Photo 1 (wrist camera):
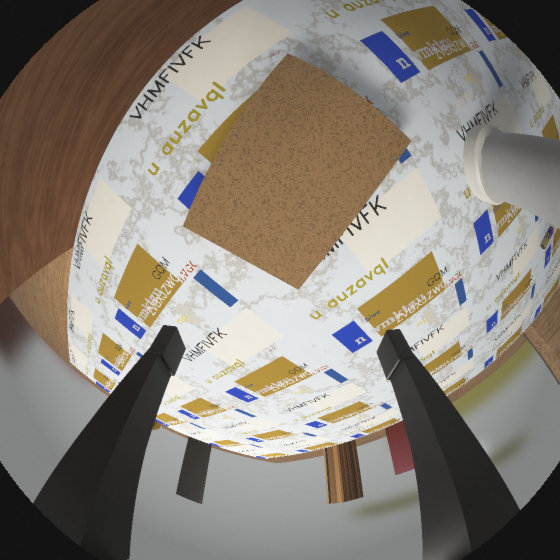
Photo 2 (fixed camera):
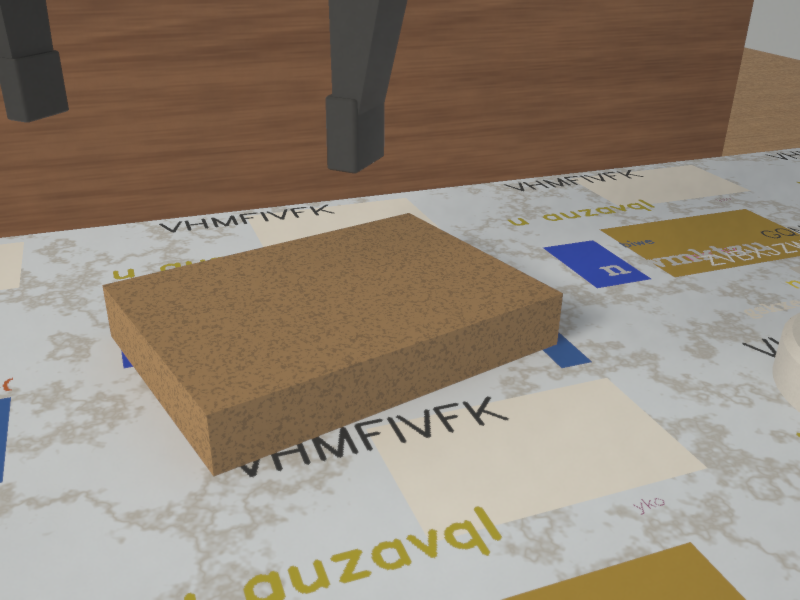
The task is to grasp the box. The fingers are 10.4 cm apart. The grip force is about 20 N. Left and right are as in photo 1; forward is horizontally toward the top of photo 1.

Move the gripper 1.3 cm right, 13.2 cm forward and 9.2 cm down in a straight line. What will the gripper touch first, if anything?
The box
